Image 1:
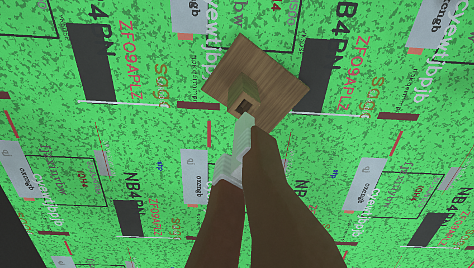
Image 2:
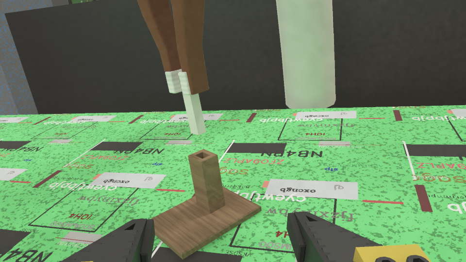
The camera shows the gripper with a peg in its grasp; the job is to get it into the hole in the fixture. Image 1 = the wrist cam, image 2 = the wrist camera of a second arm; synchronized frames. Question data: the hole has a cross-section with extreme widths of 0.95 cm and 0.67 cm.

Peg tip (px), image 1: (244, 120)
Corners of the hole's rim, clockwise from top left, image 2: (194, 154), (202, 151), (210, 154), (202, 158)
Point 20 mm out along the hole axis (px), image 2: (198, 128)
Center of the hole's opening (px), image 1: (243, 107)
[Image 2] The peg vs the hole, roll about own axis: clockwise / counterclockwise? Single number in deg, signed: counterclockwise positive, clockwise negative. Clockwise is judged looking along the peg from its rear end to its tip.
0
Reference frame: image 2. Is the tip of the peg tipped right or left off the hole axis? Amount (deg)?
Right, 2°
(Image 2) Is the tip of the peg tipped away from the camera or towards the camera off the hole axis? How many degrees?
Towards, 4°
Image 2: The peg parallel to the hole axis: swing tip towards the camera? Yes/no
No
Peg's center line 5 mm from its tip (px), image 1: (244, 124)
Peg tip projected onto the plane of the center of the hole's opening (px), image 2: (202, 154)
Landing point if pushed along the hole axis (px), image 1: (243, 107)
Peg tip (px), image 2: (198, 132)
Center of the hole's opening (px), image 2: (202, 154)
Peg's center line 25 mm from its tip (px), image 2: (191, 97)
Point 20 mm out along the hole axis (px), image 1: (244, 122)
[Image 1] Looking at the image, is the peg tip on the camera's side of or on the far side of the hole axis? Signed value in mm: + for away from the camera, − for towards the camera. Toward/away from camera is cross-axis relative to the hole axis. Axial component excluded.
0.0
